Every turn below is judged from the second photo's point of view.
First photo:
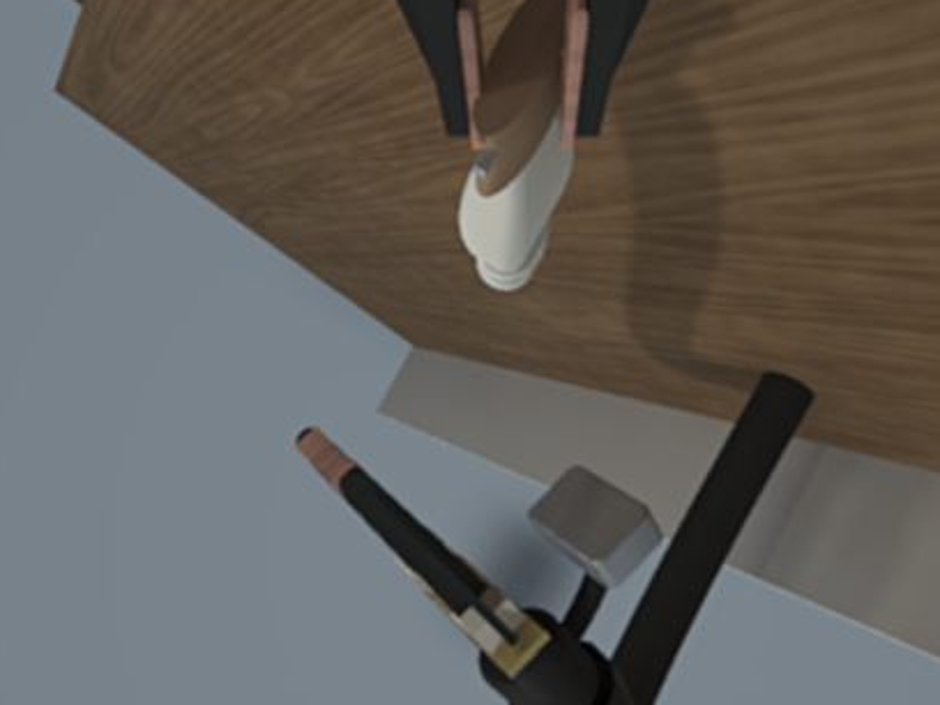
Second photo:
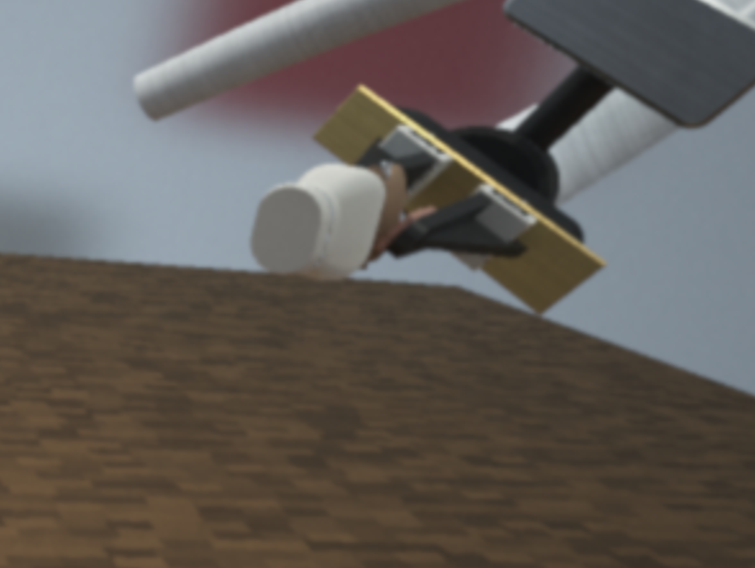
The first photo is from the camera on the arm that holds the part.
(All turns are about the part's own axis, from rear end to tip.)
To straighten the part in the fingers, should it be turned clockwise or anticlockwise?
Clockwise
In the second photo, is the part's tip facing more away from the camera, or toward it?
Toward
